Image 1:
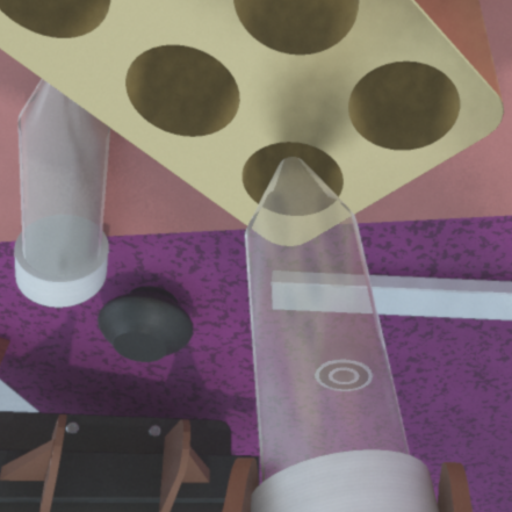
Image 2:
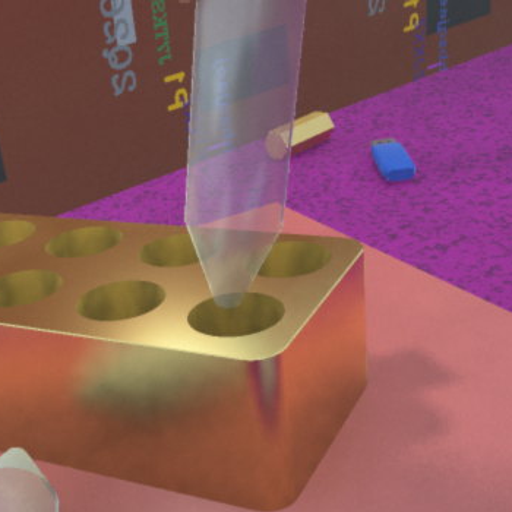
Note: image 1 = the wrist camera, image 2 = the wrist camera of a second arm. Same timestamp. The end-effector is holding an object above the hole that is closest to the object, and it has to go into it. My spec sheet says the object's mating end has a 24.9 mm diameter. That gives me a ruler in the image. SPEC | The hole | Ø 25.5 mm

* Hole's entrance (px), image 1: (292, 180)
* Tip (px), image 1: (291, 166)
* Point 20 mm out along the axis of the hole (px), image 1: (285, 240)
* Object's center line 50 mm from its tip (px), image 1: (317, 339)
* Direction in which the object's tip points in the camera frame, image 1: [-0.16, -0.68, 0.72]
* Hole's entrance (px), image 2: (235, 313)
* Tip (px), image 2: (227, 303)
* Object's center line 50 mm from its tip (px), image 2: (242, 110)
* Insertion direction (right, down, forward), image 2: [0.14, 0.86, 0.49]
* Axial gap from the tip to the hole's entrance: 0.07 cm
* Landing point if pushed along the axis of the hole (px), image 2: (227, 305)
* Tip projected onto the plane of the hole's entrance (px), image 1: (292, 164)
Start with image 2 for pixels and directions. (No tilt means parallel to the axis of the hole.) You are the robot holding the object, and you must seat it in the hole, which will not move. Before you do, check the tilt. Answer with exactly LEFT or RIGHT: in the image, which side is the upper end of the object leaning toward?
RIGHT
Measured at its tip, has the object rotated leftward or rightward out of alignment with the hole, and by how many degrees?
Leftward, 10°
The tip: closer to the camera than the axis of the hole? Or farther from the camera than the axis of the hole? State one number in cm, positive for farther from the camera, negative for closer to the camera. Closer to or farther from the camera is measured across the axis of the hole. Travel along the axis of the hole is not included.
0.52
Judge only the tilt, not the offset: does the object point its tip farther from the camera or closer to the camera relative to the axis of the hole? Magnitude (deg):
Closer, 3°
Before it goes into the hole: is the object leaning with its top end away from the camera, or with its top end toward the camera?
away
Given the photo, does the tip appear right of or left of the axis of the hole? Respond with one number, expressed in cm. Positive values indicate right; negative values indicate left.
-0.19
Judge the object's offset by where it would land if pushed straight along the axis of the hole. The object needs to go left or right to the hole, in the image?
Right
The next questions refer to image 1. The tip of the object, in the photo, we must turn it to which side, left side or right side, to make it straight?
right
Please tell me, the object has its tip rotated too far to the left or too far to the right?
Too far to the left.
